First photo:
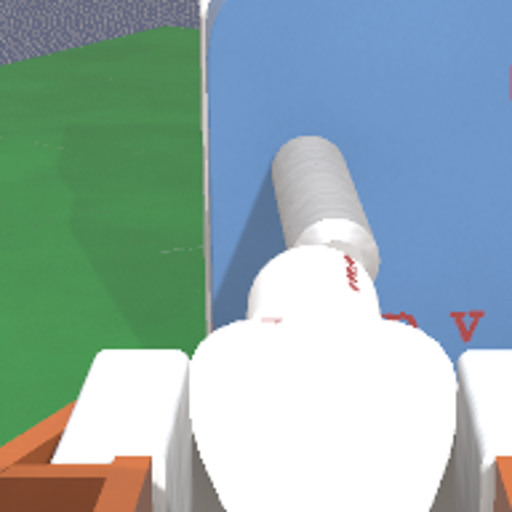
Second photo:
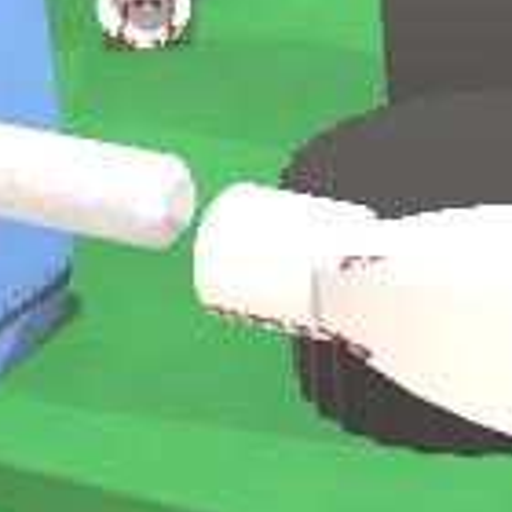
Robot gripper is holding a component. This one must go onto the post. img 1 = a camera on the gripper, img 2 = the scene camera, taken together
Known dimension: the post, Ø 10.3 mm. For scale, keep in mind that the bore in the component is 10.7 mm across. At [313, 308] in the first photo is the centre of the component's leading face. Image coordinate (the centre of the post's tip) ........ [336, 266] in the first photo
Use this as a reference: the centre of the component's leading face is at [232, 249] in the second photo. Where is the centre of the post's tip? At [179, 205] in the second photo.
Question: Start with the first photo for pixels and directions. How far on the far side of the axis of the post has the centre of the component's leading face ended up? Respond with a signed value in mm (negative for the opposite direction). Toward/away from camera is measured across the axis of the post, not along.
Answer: +1

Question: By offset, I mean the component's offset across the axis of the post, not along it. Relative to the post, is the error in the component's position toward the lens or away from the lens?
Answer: Away from the lens

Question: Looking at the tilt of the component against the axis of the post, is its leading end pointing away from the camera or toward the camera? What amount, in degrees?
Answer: Away, 2°

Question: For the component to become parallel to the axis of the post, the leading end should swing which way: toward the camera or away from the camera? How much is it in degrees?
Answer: Toward, 2°

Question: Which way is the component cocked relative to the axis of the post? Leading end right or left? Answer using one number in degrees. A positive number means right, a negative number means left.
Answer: +3

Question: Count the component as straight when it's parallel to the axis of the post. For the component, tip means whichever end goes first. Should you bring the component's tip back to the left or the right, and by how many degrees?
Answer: The left, 3°
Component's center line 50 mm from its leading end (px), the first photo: [322, 475]
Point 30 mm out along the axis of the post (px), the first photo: [361, 352]
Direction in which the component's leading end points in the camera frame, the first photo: [-0.07, -0.33, 0.94]
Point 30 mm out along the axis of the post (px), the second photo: [422, 252]
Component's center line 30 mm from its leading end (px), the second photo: [472, 300]
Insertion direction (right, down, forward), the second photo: [-0.86, -0.17, 0.49]
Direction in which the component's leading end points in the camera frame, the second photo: [-0.83, -0.17, 0.54]
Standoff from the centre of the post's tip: 9 mm
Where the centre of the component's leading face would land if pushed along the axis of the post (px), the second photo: [165, 236]
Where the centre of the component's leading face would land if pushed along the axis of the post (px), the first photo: [307, 286]
